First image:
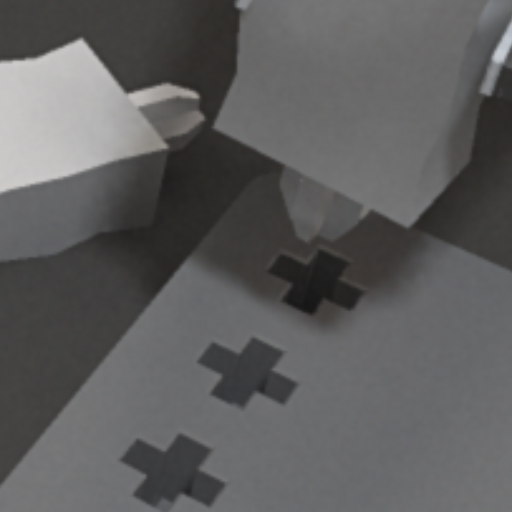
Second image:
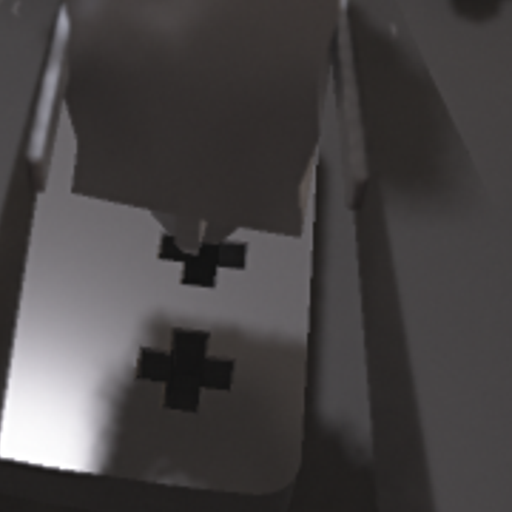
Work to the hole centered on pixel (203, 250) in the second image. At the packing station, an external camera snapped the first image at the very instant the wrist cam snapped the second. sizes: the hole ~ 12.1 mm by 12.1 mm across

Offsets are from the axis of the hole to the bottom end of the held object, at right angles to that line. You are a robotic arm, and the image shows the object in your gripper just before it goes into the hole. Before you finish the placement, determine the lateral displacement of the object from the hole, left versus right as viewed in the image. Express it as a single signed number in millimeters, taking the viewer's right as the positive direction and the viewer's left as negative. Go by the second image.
-1.1 mm

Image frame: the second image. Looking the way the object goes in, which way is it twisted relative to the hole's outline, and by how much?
Clockwise, 5°

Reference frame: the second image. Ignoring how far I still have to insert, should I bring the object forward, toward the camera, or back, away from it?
I should bring it back.

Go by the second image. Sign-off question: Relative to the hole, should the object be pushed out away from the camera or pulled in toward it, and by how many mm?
Out away from the camera, 9.9 mm
